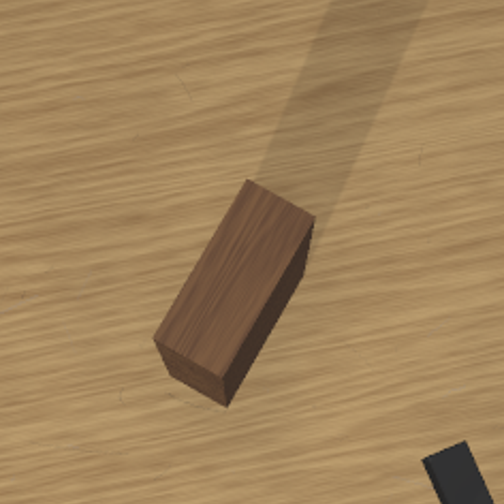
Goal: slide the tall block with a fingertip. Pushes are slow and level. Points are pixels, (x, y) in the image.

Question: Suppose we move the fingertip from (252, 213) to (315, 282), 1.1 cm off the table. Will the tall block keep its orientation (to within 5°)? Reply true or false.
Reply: false
